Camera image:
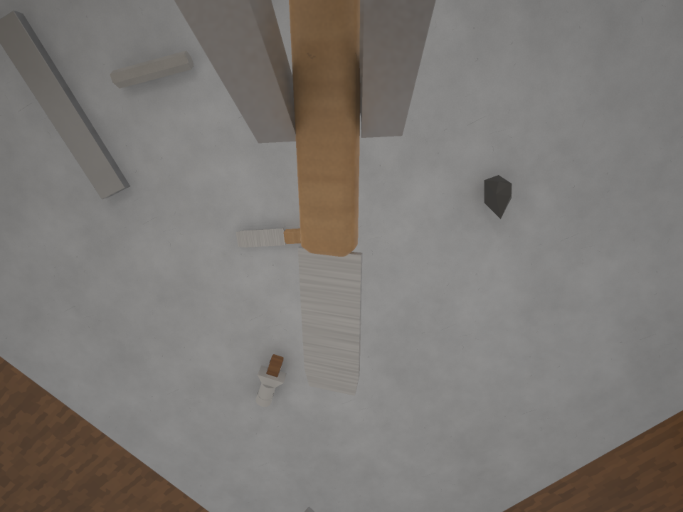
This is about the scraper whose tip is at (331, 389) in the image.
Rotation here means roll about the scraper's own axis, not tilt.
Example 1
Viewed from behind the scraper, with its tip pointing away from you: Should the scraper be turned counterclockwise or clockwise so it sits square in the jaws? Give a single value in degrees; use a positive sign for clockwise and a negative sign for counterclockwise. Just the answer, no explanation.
-15

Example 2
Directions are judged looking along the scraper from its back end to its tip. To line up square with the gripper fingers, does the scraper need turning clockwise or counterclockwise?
Counterclockwise

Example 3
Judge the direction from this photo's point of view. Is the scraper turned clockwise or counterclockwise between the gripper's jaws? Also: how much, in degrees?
Clockwise, 15°

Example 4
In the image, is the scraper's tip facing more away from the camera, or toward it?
Away

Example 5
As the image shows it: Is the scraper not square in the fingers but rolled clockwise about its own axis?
Yes
